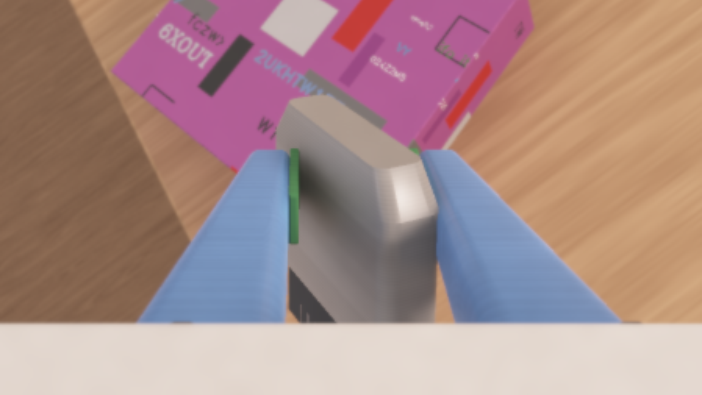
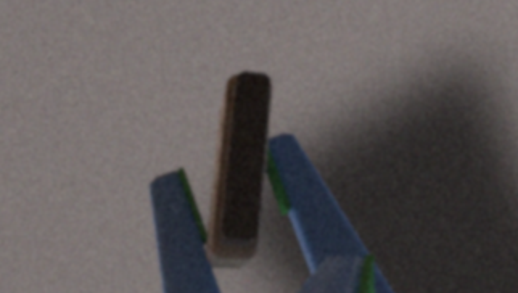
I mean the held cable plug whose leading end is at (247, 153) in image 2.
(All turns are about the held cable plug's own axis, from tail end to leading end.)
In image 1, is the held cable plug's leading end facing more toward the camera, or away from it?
Away
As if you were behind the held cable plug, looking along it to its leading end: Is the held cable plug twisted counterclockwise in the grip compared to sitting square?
Yes
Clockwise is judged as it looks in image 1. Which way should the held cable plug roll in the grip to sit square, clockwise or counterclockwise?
Clockwise
